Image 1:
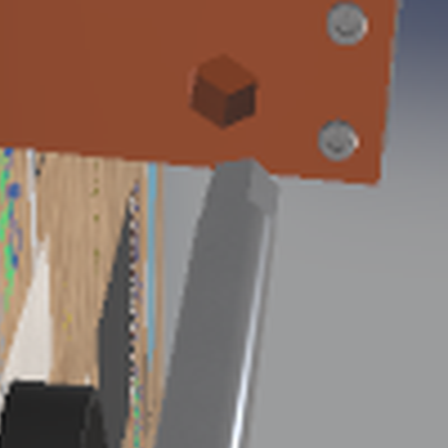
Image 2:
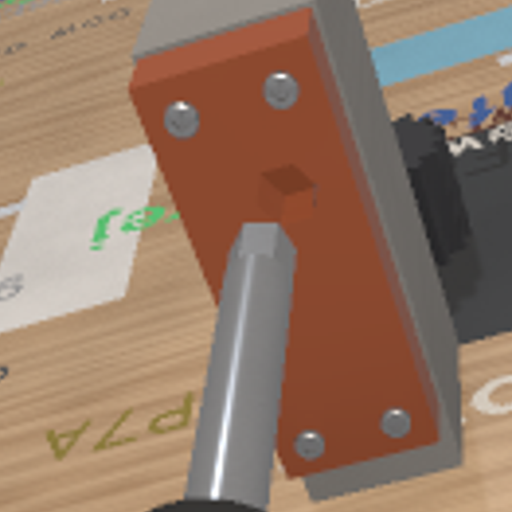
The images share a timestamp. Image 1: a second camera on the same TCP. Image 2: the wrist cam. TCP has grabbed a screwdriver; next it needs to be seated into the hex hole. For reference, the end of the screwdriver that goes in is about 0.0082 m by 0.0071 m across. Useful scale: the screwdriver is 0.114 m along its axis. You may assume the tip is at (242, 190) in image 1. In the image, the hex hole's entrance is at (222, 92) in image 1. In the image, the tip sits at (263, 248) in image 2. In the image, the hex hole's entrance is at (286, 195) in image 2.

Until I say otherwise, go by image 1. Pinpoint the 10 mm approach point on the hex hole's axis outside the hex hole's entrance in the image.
(215, 128)

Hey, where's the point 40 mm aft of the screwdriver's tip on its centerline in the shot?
(210, 391)

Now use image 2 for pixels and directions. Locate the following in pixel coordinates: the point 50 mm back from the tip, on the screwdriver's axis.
(230, 471)

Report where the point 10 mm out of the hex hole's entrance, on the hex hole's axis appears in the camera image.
(282, 227)

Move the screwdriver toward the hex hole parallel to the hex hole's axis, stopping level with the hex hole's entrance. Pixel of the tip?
(276, 167)

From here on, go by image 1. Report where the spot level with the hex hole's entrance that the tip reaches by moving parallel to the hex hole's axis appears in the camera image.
(257, 95)

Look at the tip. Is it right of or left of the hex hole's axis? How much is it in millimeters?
right, 4.1 mm

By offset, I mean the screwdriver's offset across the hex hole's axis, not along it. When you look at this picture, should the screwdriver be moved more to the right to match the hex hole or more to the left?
left

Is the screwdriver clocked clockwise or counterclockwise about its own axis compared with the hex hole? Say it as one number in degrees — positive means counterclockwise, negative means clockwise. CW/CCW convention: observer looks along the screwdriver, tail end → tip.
-15.9
